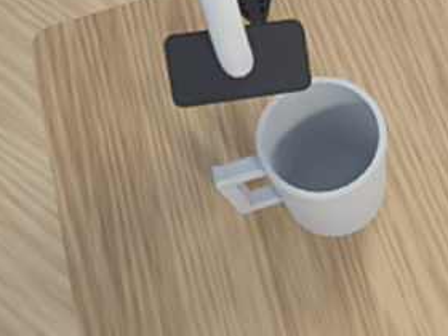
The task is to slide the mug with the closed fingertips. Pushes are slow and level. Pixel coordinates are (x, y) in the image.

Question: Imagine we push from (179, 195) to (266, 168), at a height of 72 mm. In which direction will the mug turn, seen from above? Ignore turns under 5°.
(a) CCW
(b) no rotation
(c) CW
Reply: b
